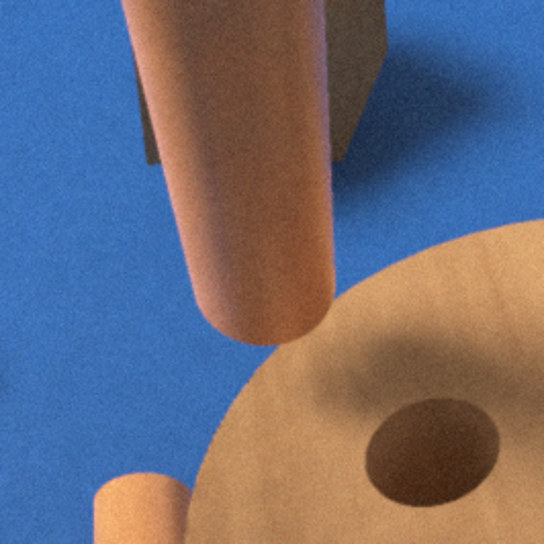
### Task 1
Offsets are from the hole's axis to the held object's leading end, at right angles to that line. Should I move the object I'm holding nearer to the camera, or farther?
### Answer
I should move it nearer.
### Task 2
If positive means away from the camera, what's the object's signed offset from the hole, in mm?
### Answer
+16.5 mm
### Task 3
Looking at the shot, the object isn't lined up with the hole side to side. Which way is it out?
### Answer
Left
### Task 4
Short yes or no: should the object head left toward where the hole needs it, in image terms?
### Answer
No
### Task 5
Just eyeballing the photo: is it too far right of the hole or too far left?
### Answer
It's too far left.
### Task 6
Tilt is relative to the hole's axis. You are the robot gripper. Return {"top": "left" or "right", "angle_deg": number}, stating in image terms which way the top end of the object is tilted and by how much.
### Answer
{"top": "right", "angle_deg": 8.8}
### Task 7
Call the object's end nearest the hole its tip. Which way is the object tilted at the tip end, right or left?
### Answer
Left
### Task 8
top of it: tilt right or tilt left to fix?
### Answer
left
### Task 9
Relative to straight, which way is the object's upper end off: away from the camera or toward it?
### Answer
Its upper end is off toward the camera.
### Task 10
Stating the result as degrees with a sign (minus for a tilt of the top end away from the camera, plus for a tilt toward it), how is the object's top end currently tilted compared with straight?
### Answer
+20.2°
